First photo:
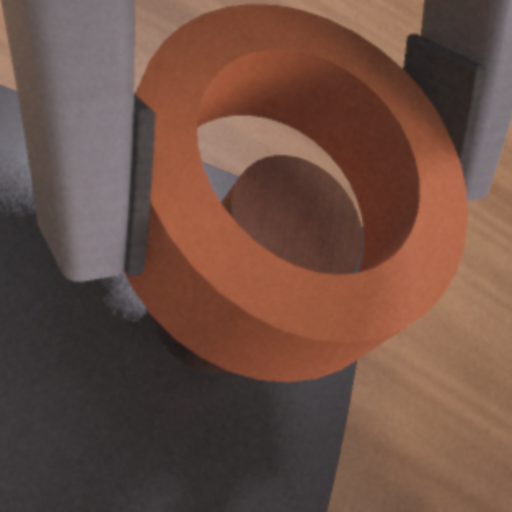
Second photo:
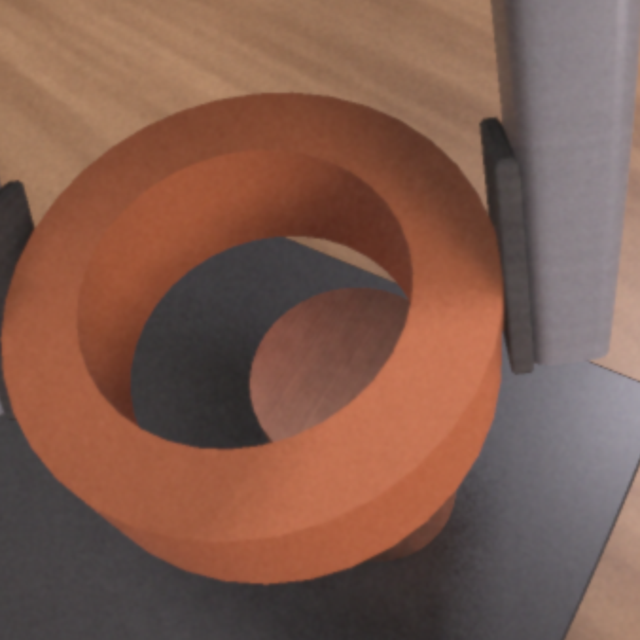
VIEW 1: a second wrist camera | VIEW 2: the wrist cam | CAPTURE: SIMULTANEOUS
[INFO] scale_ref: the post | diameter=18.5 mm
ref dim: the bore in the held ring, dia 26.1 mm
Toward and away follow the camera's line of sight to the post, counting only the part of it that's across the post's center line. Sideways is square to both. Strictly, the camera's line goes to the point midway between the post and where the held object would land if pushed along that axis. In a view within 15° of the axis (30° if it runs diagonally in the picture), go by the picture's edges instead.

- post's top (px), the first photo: (299, 221)
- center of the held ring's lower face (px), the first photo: (267, 212)
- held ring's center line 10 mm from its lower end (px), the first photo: (304, 166)
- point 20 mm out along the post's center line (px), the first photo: (383, 123)
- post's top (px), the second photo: (352, 375)
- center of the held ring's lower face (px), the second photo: (272, 361)
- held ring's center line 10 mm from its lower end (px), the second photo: (246, 303)
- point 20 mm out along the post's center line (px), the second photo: (324, 247)
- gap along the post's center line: 3.5 mm
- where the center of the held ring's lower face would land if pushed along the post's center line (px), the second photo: (279, 379)
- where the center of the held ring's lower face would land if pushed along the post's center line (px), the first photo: (254, 227)
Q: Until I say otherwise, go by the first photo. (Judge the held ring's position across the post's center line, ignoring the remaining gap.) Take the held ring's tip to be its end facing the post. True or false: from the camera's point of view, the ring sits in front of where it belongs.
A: True
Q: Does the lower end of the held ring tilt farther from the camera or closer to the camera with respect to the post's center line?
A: farther
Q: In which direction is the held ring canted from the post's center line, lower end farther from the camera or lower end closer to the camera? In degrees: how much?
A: farther, 2.1°
